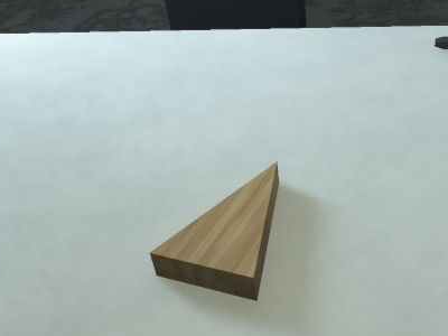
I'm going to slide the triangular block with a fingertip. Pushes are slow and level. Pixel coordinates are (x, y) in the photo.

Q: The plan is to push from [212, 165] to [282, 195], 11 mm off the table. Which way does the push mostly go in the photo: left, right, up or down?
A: right

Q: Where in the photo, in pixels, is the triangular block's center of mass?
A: [231, 236]

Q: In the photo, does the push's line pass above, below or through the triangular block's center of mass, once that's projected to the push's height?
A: Above it

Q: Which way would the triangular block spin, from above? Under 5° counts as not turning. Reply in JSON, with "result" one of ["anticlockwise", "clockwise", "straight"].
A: {"result": "clockwise"}
